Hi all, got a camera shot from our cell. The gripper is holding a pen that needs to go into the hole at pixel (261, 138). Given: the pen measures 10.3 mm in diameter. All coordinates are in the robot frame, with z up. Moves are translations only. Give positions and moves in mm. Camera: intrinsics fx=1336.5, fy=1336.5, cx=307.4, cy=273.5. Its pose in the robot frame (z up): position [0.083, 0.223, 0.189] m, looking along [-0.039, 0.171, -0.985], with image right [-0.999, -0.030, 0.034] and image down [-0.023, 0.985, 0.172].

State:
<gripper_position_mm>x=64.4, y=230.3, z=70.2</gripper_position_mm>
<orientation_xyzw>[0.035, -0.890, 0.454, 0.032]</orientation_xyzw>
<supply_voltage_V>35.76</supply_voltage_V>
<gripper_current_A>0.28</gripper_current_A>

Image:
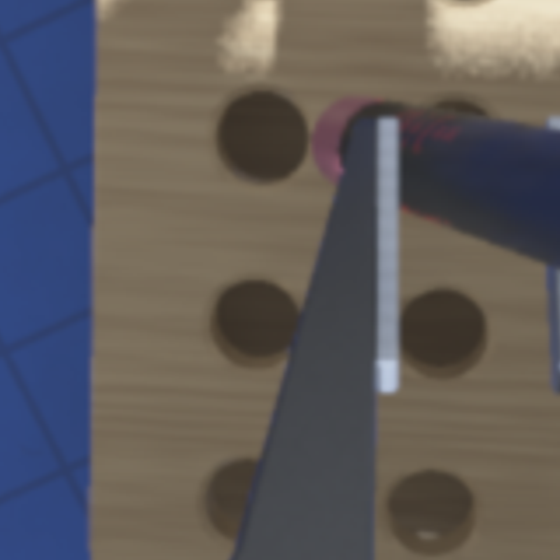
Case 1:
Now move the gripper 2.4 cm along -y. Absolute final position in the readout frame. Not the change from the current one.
x=64.4, y=206.3, z=70.2
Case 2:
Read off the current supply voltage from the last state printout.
35.76 V
